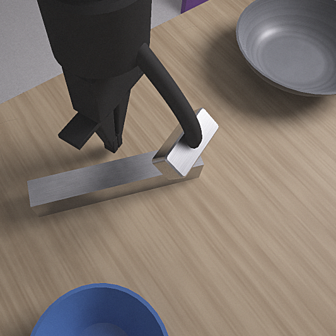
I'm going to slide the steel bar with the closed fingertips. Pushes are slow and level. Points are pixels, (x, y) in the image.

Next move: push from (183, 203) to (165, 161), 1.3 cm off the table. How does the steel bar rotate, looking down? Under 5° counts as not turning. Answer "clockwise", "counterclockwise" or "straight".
counterclockwise

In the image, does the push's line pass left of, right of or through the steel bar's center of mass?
Right of it

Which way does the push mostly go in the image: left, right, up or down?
up
